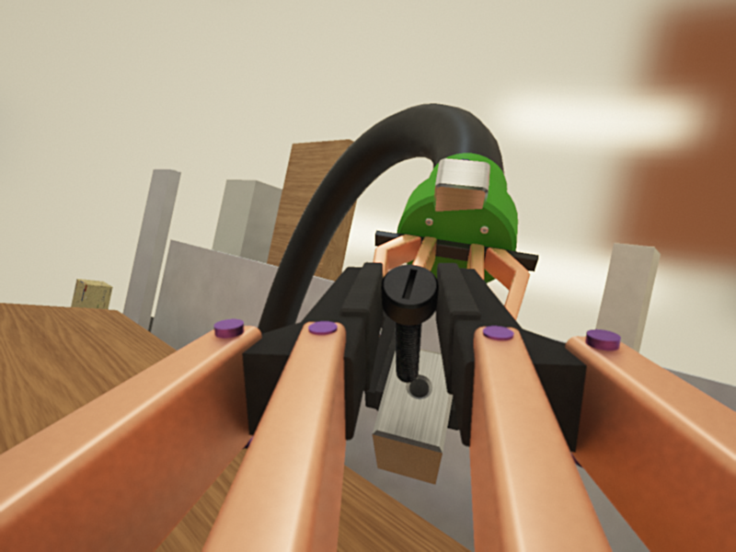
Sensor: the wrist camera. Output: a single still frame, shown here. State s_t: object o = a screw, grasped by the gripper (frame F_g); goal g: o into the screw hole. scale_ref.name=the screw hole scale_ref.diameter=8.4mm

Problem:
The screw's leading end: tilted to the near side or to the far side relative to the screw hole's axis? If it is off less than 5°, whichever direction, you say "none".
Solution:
none
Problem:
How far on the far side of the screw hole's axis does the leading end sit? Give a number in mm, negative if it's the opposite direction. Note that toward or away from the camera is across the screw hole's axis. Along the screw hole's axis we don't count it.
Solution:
-8.6
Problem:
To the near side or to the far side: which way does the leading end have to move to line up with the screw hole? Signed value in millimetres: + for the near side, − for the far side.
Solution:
-8.6
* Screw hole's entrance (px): (419, 386)
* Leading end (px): (407, 373)
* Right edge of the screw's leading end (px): (418, 373)
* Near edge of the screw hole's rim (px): (418, 396)
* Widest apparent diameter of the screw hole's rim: 21 px
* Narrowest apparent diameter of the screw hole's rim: 19 px
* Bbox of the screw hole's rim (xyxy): [409, 377, 429, 396]
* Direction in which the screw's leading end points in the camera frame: [0.04, 0.66, 0.75]
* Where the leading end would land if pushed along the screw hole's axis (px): (406, 406)
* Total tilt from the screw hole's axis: 1°
